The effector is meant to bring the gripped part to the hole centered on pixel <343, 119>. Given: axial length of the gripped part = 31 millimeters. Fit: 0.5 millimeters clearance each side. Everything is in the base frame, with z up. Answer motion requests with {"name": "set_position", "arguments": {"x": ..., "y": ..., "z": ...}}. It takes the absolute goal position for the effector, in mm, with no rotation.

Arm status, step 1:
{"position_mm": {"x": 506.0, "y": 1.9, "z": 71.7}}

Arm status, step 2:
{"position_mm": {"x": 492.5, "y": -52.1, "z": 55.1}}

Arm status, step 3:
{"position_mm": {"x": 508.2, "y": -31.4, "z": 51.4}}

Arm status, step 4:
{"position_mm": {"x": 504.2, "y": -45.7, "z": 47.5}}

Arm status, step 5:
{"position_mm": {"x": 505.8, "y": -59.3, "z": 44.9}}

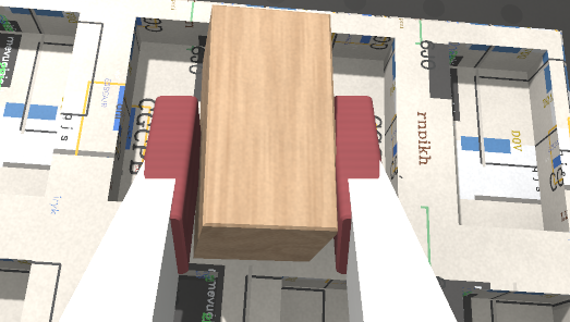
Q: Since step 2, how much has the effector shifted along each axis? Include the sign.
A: {"x": 13.3, "y": -7.2, "z": -10.2}
